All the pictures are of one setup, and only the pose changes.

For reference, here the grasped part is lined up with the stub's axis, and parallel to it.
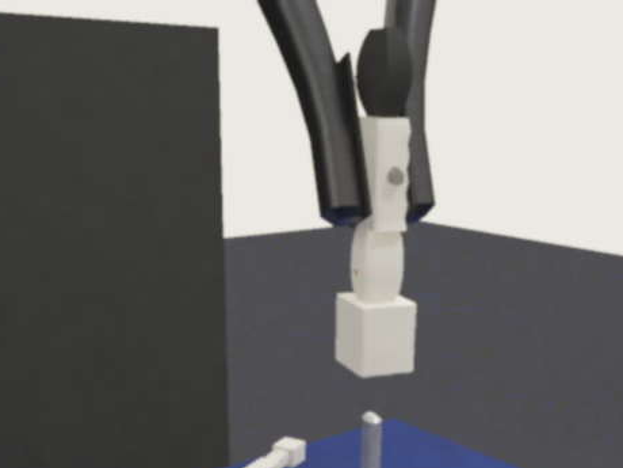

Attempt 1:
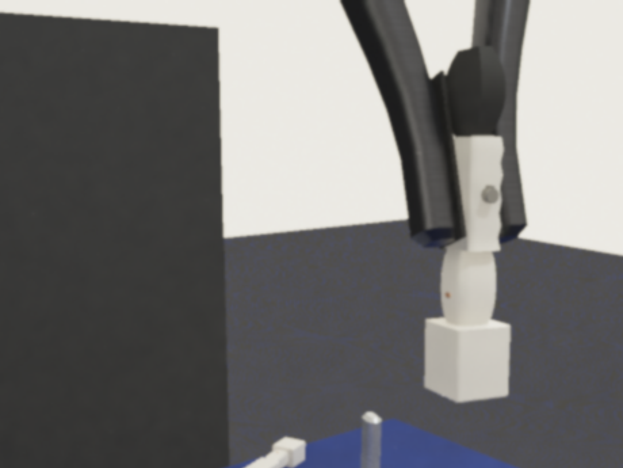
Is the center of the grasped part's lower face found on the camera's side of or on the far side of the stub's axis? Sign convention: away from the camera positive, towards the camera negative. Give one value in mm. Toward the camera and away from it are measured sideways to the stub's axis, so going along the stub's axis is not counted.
-5.8
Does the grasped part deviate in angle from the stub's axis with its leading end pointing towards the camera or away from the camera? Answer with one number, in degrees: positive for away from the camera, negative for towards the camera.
-4
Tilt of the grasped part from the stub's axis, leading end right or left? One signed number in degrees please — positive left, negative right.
-2
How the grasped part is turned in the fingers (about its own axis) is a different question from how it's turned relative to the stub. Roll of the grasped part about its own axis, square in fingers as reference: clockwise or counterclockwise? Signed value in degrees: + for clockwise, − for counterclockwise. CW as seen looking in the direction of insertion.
0
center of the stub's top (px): [372, 415]
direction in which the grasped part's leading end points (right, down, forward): [0.01, 0.96, 0.26]

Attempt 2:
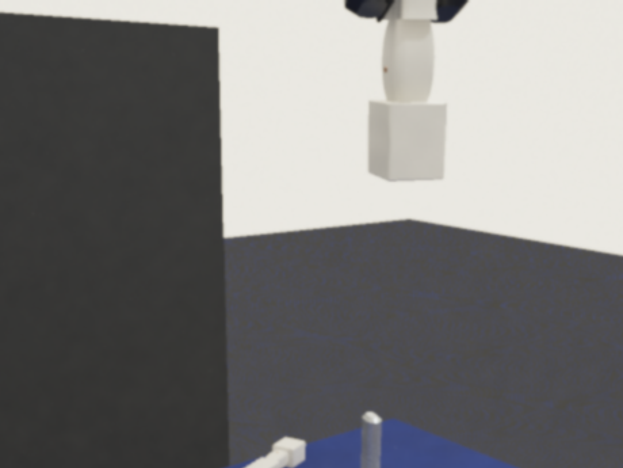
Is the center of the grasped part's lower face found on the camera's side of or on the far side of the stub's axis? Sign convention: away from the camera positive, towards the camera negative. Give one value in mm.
+5.7
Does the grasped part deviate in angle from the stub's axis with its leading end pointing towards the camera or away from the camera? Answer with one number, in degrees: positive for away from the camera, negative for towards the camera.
+2
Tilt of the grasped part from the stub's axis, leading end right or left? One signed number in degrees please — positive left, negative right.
-1
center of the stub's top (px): [372, 415]
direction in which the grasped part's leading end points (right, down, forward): [-0.01, 0.93, 0.37]

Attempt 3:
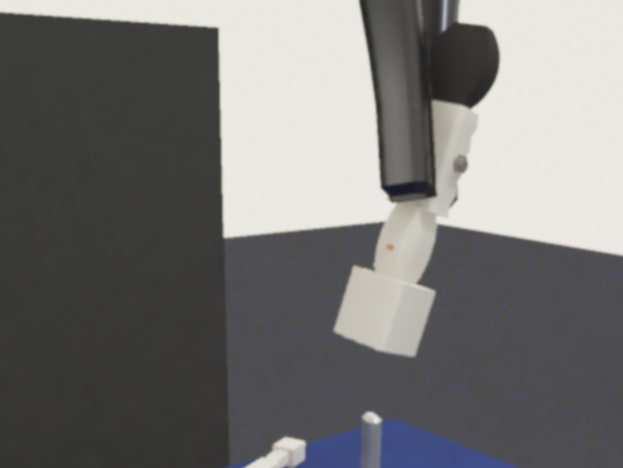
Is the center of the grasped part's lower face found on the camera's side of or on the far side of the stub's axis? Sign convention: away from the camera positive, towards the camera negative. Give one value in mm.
0.0
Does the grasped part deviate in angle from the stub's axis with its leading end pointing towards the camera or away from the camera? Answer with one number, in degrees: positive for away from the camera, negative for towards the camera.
-9
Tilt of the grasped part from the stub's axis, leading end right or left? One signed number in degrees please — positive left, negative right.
+16
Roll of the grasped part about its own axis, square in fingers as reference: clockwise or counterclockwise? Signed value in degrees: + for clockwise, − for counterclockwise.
+16
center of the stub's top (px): [372, 415]
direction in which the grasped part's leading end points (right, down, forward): [-0.30, 0.94, 0.18]

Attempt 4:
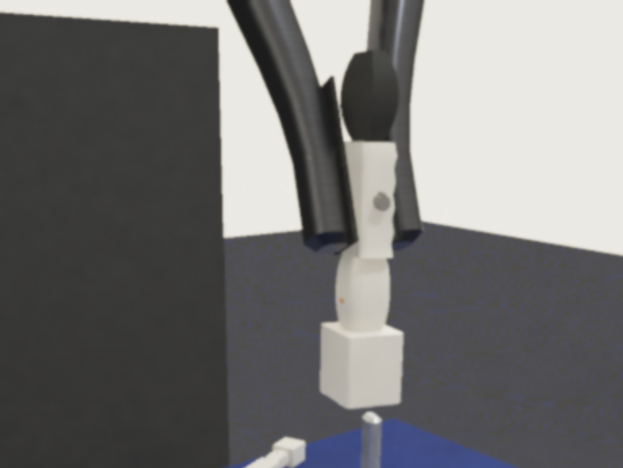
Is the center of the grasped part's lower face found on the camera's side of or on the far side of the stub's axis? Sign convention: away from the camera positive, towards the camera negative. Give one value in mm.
-8.8
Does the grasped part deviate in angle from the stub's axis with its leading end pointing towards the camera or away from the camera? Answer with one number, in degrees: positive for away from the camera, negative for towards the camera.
-3
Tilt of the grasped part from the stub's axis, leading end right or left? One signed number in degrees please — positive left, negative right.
0
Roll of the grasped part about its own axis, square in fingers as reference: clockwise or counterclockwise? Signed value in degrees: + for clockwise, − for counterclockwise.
+1
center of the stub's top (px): [372, 415]
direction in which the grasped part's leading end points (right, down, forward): [-0.03, 0.96, 0.29]

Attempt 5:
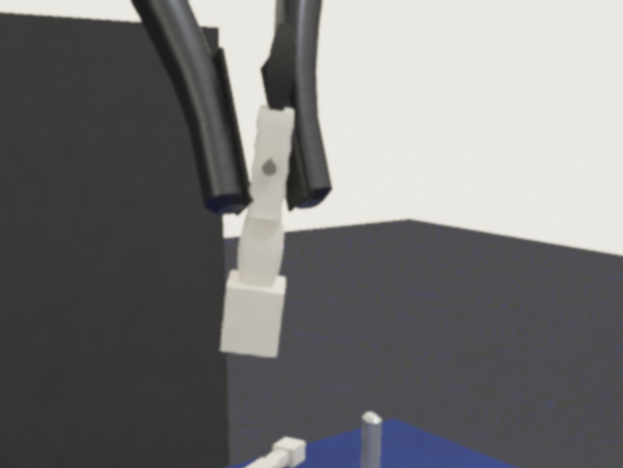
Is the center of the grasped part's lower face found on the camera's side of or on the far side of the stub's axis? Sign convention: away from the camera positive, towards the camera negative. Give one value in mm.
+11.0
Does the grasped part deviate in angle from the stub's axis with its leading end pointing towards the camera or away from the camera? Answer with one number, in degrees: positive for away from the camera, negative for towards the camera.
+3
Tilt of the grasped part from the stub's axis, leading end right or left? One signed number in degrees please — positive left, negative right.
+7
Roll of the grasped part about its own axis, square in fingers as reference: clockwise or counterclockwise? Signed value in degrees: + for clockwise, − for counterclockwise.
+24
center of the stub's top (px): [372, 415]
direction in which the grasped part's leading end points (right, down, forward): [-0.15, 0.92, 0.37]

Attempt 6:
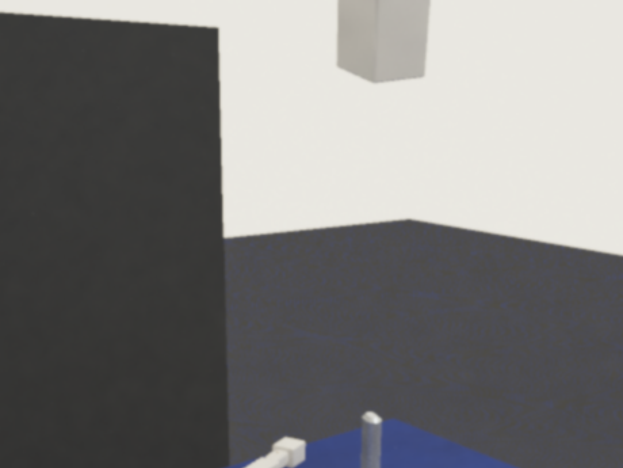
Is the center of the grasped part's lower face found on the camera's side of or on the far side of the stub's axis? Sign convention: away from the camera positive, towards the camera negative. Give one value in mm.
+1.1
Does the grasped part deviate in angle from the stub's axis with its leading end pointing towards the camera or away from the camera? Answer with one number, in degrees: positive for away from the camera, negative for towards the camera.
+14
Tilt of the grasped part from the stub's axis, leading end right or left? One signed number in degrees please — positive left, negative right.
+1
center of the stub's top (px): [372, 415]
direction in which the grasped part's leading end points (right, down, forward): [-0.03, 0.83, 0.56]

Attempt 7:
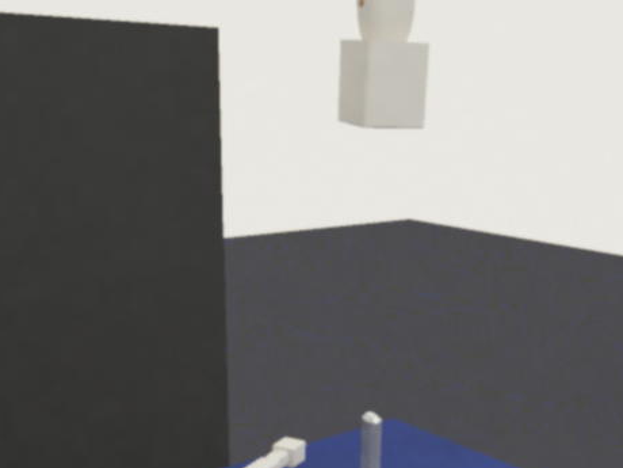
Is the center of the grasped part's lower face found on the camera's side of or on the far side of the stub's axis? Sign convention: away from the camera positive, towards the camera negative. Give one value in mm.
-9.5
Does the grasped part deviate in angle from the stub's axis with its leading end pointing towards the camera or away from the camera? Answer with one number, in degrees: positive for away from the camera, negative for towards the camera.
+2
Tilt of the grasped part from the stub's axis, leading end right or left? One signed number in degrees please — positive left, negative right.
+1
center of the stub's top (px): [372, 415]
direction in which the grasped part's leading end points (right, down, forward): [-0.04, 0.93, 0.37]
